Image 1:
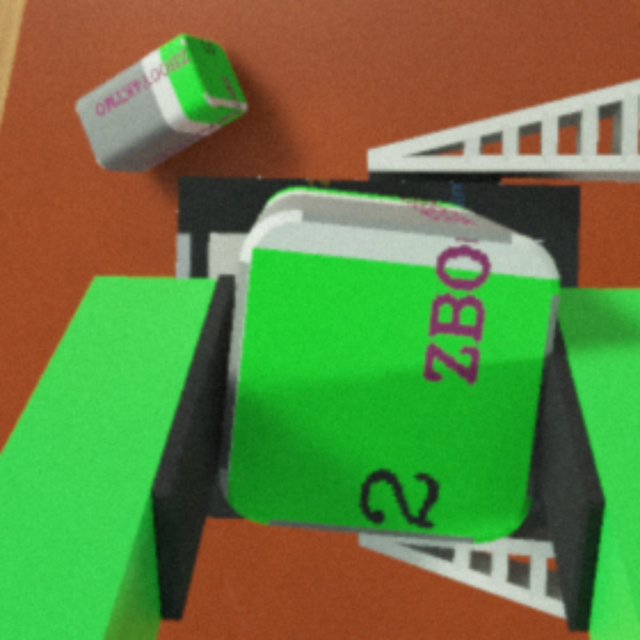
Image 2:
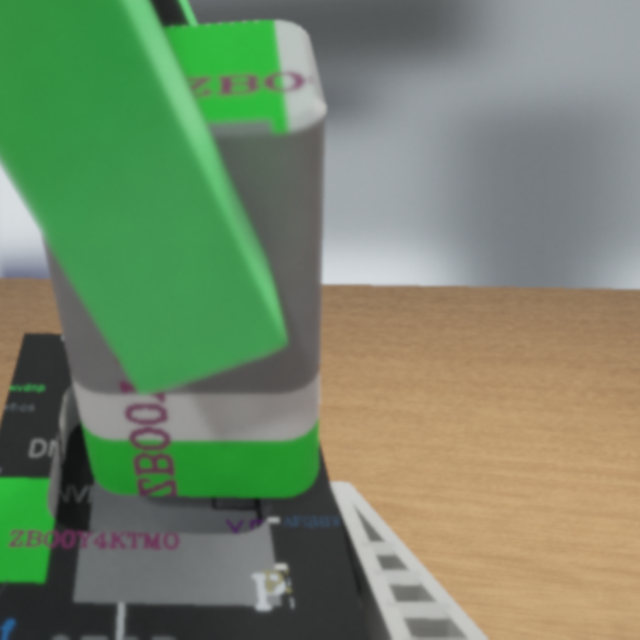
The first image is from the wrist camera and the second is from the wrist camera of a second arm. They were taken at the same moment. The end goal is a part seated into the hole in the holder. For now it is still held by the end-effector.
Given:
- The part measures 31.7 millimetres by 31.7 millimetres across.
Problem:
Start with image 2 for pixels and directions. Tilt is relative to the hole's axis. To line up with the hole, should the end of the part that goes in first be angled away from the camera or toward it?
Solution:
toward

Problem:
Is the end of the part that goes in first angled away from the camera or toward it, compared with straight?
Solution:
away

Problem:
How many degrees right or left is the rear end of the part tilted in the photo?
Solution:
6° left.

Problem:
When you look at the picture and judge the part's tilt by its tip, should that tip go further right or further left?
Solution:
The tip should go further left.

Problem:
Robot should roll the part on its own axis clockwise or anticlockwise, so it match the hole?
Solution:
anticlockwise

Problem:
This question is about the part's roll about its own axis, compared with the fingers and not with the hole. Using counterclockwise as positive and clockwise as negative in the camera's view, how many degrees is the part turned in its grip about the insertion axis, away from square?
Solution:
-5°

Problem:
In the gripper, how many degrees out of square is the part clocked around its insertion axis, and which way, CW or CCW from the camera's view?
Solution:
5° CW

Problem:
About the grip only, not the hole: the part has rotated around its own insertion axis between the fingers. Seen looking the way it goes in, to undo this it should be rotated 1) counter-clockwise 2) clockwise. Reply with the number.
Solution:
1

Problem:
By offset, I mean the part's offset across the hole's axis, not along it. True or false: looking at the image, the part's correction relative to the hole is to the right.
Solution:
False

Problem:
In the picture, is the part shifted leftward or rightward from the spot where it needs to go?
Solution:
It's shifted rightward.
